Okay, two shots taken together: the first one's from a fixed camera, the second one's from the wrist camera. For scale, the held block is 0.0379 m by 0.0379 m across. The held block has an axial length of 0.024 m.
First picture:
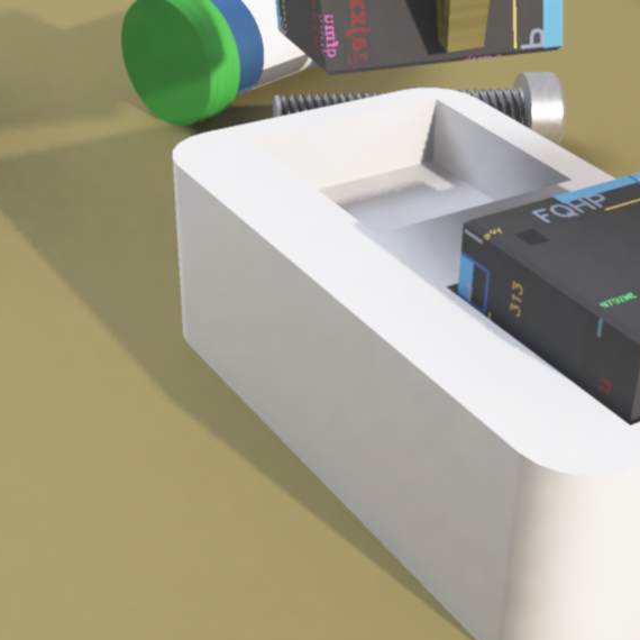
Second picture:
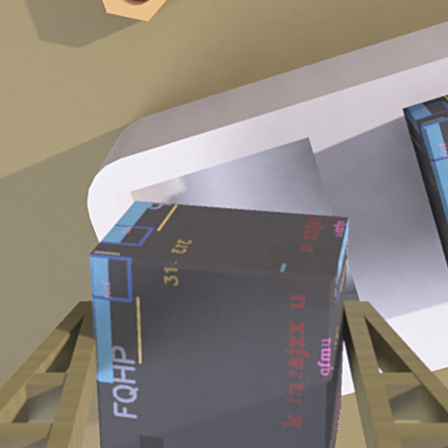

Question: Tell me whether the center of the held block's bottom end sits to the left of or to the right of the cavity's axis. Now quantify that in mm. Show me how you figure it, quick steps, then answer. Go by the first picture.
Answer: Leading end at (412, 42), cavity at (409, 159)
Gap along the axis ≈ 21.0 mm
Pushed straight in, it lands at (406, 159)
Its miss has a component of 2.7 px to the left
Scale that way ≈ 5.72 px/mm
Offset = 2.7 / 5.72 = 0.5 mm
So: Left, 0.5 mm
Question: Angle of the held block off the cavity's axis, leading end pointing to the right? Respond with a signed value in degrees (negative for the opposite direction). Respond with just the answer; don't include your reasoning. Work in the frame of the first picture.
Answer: 6
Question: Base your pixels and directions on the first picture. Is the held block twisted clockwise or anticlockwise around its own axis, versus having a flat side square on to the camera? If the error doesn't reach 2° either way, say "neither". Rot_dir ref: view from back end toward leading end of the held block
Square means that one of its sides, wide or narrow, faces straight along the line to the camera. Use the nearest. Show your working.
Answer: Across its leading end, its midline runs from (304, 53) to (515, 31)
Square to the camera, that would run from (302, 48) to (522, 36)
So it's rolled about 16° anticlockwise
So: Anticlockwise
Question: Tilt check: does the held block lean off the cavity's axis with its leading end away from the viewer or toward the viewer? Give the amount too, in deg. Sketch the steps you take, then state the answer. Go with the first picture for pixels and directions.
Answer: If it were straight, the held block would be seen about 70° from end-on
It's seen about 79° from end-on
Its back end leans 79 - 70 = 9° away from the viewer, so its leading end points toward the viewer
So: Toward, 9°
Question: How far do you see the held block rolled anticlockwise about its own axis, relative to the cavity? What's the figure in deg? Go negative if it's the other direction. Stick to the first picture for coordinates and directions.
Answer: -18
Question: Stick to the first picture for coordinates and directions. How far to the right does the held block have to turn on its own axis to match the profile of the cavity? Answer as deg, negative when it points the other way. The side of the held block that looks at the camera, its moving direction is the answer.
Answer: 18
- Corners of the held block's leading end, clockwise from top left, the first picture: (283, 35), (480, 14), (556, 50), (330, 75)
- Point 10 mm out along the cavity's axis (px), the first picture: (412, 105)
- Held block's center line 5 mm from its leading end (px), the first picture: (410, 11)
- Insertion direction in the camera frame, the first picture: [-0.05, 0.82, 0.57]
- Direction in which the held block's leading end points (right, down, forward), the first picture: [0.05, 0.90, 0.44]
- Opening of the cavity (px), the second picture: (241, 257)
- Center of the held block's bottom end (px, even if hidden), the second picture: (239, 304)
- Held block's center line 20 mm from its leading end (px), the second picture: (215, 363)
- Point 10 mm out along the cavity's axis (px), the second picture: (241, 277)
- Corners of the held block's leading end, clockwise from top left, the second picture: (140, 203), (344, 219), (337, 403), (146, 380)
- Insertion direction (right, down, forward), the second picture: [0.03, -0.25, 0.97]
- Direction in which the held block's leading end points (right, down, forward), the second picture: [0.21, -0.29, 0.93]
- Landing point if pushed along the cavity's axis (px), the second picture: (241, 259)
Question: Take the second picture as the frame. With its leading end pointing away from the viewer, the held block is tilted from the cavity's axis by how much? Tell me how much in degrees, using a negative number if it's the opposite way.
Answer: -3
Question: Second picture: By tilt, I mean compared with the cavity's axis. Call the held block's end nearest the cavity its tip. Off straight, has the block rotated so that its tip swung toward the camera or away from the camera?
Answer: Toward the camera
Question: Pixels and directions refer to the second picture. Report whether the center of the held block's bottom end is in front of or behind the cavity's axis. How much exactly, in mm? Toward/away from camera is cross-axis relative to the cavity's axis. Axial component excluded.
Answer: Behind, 0.5 mm
